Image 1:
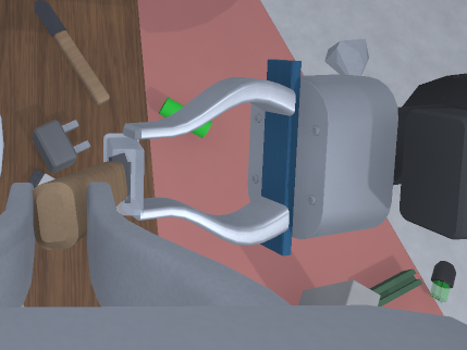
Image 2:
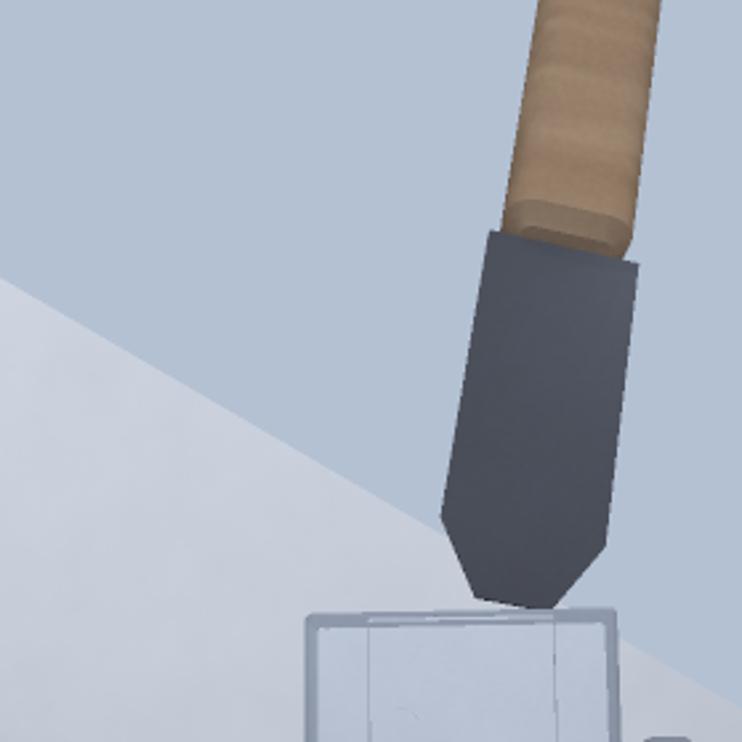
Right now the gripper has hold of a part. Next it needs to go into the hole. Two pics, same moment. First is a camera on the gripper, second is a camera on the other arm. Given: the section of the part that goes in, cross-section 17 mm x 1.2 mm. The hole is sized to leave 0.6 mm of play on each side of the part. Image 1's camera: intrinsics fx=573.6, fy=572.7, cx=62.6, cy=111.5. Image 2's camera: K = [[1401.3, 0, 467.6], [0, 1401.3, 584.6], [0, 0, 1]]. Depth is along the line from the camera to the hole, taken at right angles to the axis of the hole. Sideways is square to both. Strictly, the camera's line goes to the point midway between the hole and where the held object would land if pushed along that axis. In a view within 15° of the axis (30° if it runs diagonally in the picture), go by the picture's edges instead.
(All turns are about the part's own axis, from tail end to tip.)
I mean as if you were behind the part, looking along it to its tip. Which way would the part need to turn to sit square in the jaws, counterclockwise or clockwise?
Clockwise
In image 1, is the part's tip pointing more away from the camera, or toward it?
Away
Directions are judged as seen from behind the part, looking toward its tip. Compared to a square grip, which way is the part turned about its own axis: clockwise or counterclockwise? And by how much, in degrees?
7° counterclockwise
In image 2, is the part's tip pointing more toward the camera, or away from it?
Toward
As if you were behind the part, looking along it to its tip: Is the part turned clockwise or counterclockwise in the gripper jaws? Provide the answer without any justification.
Counterclockwise
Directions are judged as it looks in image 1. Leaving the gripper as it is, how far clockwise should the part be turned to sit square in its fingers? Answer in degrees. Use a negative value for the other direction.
7
